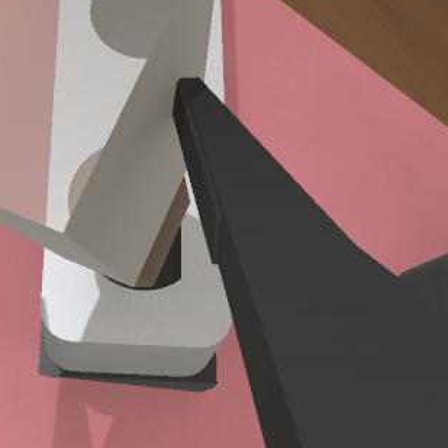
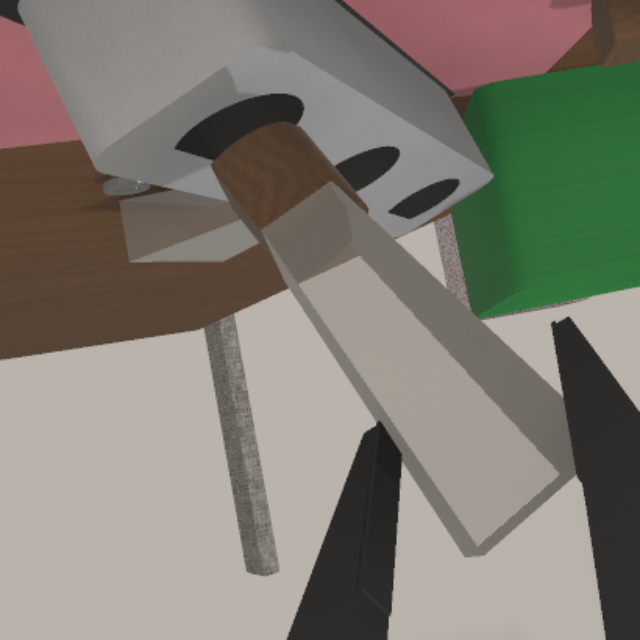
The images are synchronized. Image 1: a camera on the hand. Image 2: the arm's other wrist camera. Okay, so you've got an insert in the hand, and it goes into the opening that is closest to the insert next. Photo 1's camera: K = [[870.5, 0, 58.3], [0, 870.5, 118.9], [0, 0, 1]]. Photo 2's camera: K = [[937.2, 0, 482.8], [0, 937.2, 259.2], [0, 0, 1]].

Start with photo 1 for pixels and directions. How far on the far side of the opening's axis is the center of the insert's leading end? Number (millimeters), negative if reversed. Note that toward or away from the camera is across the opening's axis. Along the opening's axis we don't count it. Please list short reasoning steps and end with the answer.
Photo 1: tip at (143, 233), opening at (142, 230)
Photo 2: tip at (249, 165), opening at (239, 134)
Let g be the gap along the axis, d the offset away from photo 1's camera, and s the offset to the right in photo 1
s ≈ 0.3 mm
In photo 1 it looks -0.7 mm out along the axis: 0.34 g + 0.94 d = -0.7
In photo 2 it looks 5.6 mm out along the axis: 0.92 g + 0.38 d + 0.07 s = 5.6
Solving: g = 7.5 mm, d = -3.5 mm
Final answer: -3.5
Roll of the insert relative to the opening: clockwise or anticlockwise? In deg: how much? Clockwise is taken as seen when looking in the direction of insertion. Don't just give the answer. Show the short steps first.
Across its tip, its midline runs from (105, 218) to (182, 248)
Matched to the opening, that would run from (101, 234) to (185, 232)
So it's rolled about 23° clockwise
Final answer: Clockwise, 23°
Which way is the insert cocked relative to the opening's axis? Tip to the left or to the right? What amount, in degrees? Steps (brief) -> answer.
Tip at (143, 233)
50 mm back along its center line: (101, 122)
If it were straight, that would be at (165, 124)
The difference has a component of 63.6 px to the left
At about 6.61 px/mm, that's 63.6 / 6.61 = 9.6 mm
Its tail end leans asin(9.6 / 50) = 11° that way, so its tip points to the right
Final answer: Right, 11°
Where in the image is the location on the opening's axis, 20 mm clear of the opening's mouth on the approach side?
(149, 195)
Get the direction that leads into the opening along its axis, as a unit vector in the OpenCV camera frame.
[0.02, 0.45, 0.89]
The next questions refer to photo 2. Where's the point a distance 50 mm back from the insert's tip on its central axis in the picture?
(424, 380)
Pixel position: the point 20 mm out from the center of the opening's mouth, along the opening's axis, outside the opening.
(288, 227)
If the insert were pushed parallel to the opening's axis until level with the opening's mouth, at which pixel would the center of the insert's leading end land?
(231, 130)
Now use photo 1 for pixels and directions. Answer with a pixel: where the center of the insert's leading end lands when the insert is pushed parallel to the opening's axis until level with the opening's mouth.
(140, 245)
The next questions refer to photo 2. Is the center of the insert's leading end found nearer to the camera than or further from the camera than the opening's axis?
Nearer
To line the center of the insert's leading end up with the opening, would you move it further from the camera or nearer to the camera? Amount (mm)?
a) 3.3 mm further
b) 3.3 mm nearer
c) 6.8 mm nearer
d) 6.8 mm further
a
